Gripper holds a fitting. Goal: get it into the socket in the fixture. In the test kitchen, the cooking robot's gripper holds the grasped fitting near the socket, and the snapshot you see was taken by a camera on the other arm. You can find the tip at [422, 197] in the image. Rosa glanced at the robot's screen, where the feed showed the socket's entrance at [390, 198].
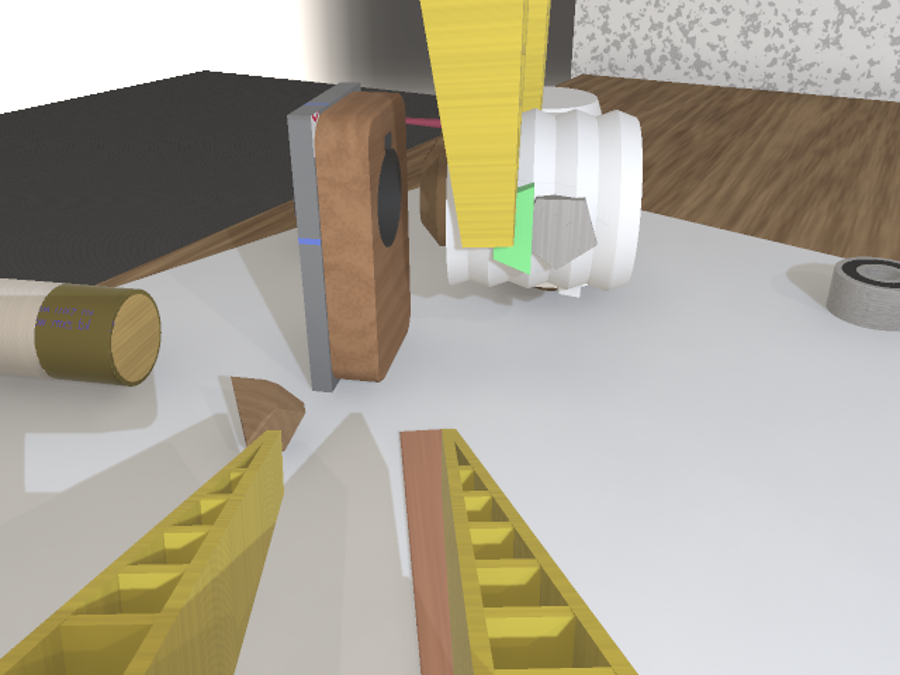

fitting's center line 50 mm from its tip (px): [575, 201]
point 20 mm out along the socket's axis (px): [450, 201]
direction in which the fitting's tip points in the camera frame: [-1.00, -0.04, 0.08]
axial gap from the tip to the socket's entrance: 9.9 mm
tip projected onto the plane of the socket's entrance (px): [393, 195]

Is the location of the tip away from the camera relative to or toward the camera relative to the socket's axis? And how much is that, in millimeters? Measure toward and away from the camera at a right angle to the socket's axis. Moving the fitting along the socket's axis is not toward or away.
away, 4.5 mm

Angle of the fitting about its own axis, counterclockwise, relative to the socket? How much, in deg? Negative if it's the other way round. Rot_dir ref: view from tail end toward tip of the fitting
0.2

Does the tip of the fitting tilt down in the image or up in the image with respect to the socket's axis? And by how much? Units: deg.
down, 1.6°

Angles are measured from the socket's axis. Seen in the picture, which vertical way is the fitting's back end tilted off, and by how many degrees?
Up, 1.6°

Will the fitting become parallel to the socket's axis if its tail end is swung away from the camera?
no

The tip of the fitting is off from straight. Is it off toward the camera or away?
toward

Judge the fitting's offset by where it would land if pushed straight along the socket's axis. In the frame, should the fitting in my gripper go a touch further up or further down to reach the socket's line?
down
